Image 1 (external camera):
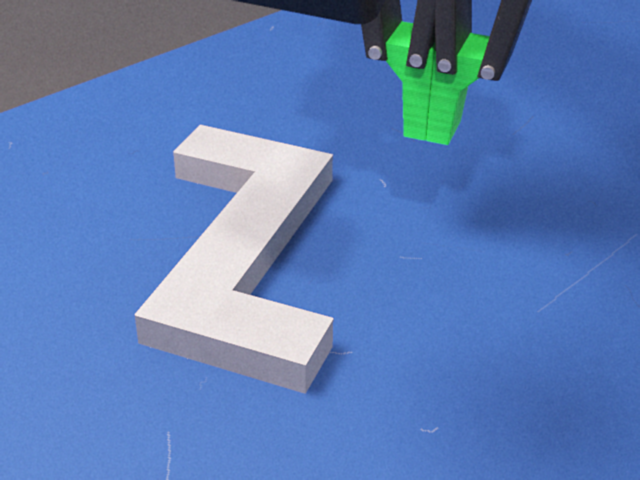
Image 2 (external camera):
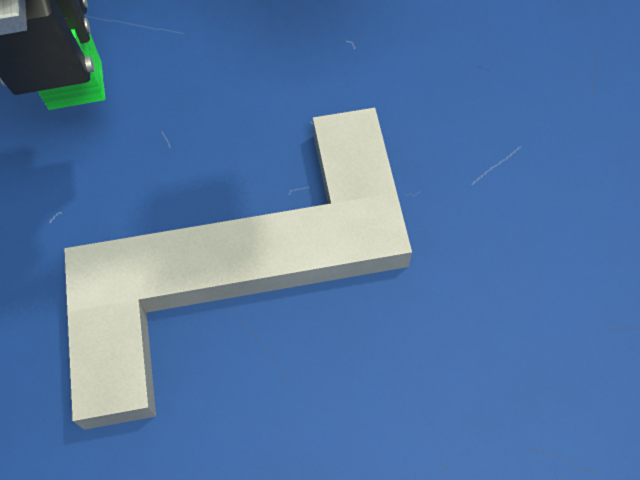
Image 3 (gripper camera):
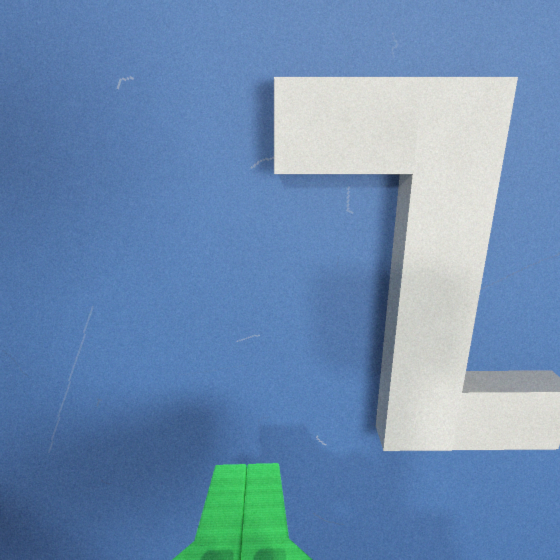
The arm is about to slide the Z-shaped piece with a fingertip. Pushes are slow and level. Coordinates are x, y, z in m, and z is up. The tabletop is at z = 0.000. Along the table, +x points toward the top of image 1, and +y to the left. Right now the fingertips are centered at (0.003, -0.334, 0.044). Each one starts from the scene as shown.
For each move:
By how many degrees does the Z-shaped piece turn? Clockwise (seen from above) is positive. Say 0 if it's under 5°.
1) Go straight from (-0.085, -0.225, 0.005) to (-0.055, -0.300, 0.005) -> -33
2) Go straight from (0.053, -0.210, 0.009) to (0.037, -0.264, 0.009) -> 19
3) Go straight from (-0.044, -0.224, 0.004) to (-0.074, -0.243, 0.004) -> -15
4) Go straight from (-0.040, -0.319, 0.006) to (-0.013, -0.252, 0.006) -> 0
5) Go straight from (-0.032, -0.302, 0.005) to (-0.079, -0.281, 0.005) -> 9
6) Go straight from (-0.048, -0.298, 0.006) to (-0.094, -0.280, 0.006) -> 14
